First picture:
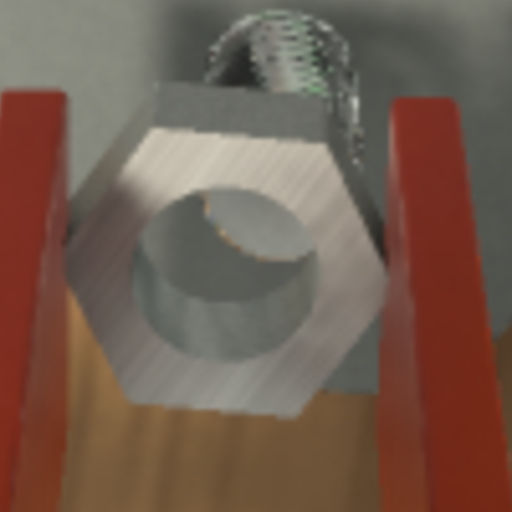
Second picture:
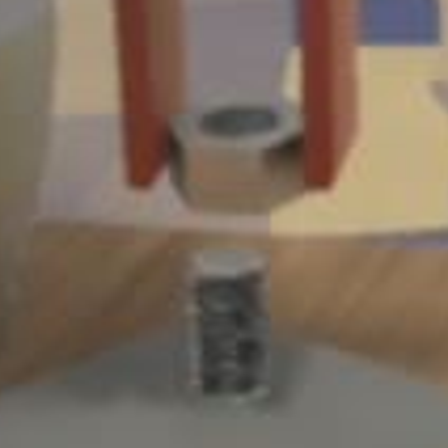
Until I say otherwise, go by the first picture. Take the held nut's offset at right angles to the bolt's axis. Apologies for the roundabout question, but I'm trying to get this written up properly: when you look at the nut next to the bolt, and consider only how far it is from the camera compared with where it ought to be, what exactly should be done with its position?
Move it farther from the camera
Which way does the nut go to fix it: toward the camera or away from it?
Away from the camera, 3 mm.
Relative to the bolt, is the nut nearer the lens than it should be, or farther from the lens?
Nearer
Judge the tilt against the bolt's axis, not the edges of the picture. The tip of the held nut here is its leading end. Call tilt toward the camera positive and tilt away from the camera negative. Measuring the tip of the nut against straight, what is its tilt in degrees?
-5°
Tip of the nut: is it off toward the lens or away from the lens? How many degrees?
Away from the lens, 5°
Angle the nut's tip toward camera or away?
toward
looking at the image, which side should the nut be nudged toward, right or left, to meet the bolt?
right
